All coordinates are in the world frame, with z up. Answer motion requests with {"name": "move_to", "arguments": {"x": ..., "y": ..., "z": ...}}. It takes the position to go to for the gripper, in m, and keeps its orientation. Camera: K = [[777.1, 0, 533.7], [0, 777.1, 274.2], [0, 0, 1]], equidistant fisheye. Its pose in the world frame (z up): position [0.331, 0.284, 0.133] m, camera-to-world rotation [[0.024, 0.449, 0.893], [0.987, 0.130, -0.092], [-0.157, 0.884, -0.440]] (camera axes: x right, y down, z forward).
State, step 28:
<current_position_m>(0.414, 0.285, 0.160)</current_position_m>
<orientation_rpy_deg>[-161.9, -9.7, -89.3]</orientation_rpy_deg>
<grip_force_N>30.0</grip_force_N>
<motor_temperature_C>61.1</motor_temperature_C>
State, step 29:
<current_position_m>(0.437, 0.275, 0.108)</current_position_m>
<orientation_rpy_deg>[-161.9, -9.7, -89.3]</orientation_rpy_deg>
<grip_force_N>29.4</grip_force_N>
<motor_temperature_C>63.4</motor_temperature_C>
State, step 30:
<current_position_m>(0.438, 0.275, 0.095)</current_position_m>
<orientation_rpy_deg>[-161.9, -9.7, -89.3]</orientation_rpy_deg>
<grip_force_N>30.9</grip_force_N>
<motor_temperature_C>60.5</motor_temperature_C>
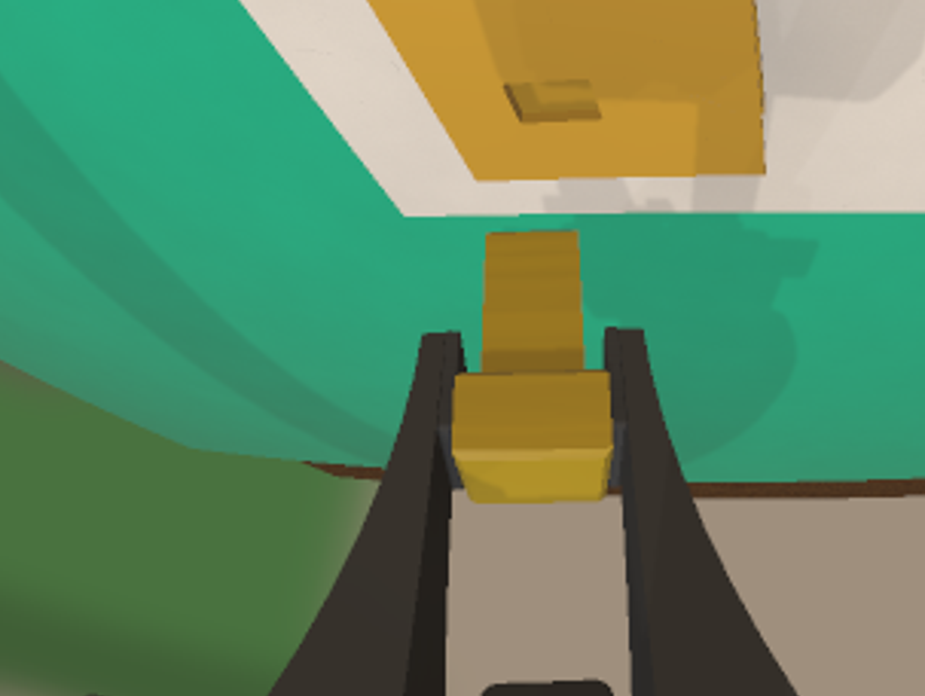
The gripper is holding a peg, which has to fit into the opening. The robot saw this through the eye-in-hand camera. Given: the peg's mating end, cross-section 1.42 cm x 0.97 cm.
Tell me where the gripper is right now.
(0.438, 0.275, 0.095)
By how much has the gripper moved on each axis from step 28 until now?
(0.024, -0.010, -0.065)
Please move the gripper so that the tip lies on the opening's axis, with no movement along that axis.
{"name": "move_to", "arguments": {"x": 0.435, "y": 0.274, "z": 0.095}}
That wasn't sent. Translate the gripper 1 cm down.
{"name": "move_to", "arguments": {"x": 0.438, "y": 0.275, "z": 0.085}}
